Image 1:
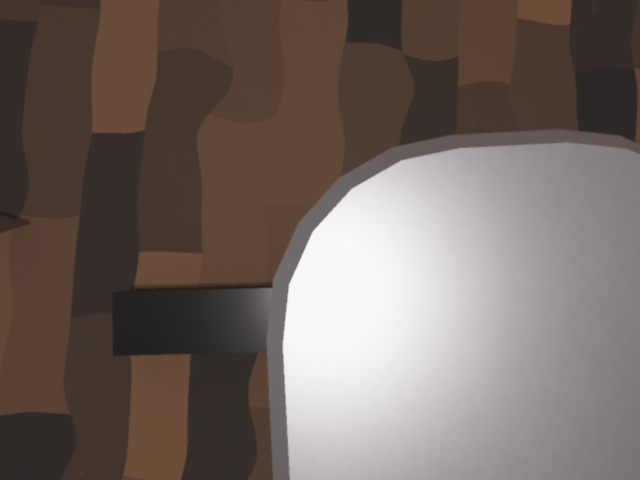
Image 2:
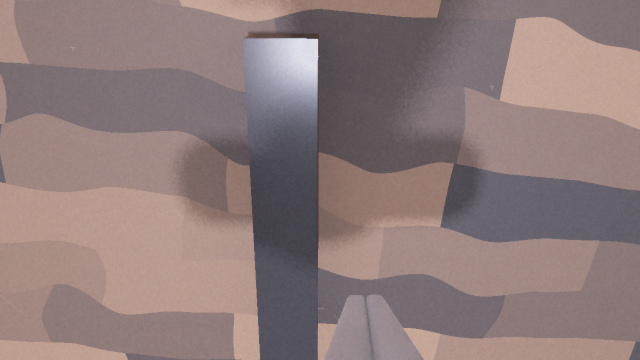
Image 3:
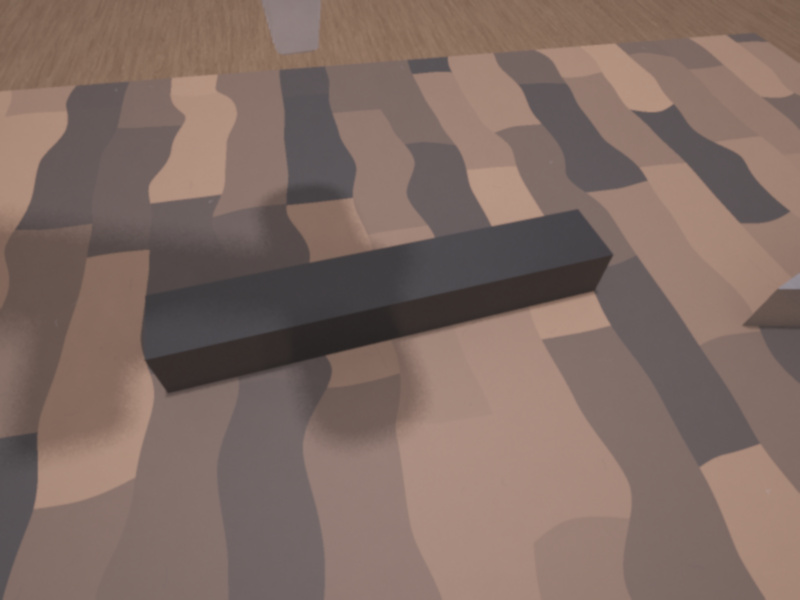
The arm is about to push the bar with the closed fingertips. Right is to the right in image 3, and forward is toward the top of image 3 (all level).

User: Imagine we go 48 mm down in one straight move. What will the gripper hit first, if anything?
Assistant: Nothing
